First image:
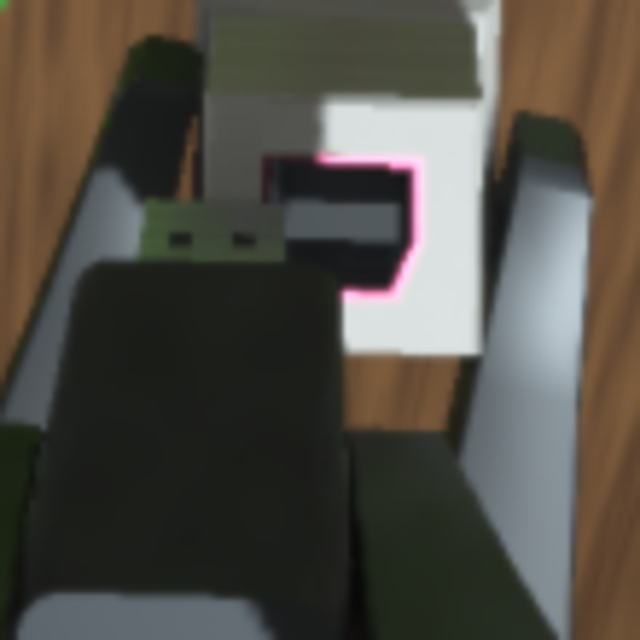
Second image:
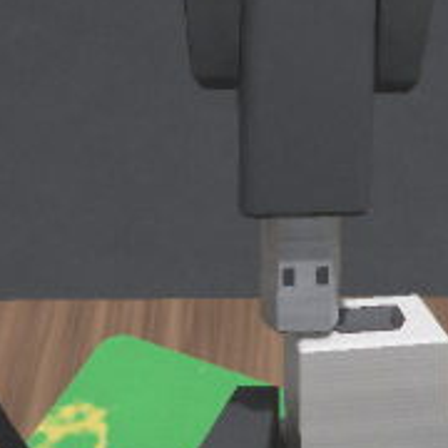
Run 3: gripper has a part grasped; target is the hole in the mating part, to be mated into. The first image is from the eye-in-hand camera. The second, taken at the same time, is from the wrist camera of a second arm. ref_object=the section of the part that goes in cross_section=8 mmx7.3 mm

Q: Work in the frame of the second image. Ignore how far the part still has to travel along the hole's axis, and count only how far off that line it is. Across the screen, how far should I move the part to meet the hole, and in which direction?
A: 6.8 mm to the right
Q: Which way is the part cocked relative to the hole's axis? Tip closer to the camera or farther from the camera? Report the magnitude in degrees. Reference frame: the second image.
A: Closer, 1°
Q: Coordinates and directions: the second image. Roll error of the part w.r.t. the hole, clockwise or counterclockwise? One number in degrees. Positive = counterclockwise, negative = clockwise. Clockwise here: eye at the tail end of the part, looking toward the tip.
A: 0
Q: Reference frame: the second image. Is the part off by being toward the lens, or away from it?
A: Toward the lens, 2.9 mm.
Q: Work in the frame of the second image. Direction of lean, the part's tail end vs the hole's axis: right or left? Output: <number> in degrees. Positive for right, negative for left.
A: 1
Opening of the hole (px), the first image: [341, 227]
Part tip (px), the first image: [215, 261]
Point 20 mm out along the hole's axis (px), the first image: [336, 397]
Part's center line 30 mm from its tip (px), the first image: [192, 534]
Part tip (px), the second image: [300, 322]
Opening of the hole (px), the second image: [363, 319]
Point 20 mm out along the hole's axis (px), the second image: [362, 134]
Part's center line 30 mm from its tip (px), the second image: [304, 37]
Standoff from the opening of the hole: 0.8 mm
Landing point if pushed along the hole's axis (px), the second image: [300, 329]
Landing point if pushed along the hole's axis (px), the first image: [216, 255]
